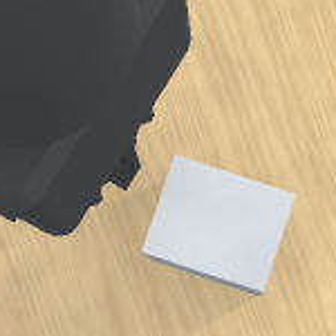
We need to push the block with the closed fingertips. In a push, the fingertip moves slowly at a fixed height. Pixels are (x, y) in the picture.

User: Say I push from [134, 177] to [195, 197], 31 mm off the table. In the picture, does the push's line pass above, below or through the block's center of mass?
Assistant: Above it

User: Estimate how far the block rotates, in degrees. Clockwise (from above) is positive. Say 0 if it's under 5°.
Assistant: 16
